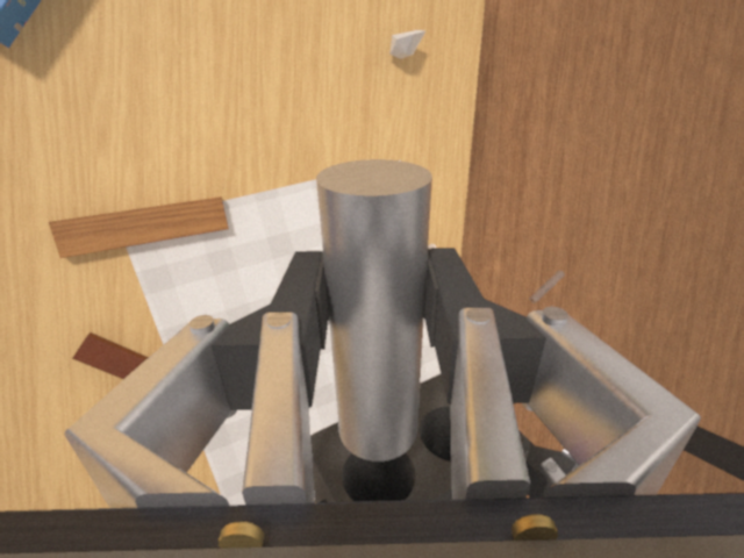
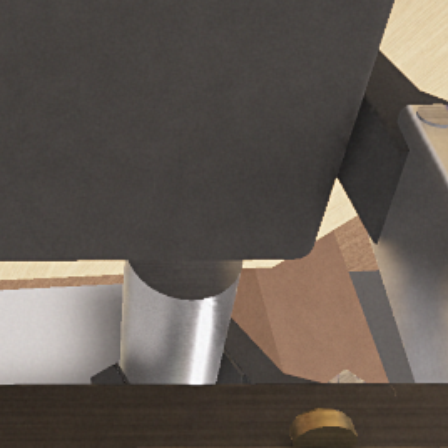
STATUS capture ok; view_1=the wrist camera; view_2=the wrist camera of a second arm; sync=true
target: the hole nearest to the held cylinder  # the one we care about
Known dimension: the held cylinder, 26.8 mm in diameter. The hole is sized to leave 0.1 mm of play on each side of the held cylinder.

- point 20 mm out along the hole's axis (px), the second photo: [191, 244]
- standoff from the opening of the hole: 23.5 mm
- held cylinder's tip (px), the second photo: [183, 246]
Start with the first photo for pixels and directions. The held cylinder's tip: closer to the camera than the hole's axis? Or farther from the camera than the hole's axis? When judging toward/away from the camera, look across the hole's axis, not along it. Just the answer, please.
farther
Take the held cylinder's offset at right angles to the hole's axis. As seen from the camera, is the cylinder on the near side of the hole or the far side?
far
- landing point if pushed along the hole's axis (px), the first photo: [378, 468]
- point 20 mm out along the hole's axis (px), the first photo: [378, 438]
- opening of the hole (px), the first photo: [378, 473]
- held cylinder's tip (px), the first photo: [378, 425]
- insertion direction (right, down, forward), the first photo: [0.02, 0.85, 0.52]
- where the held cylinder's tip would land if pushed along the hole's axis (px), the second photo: [193, 174]
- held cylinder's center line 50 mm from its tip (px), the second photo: [168, 361]
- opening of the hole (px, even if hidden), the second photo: [200, 182]
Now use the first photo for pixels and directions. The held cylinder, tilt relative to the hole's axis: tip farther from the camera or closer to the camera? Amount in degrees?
0 deg
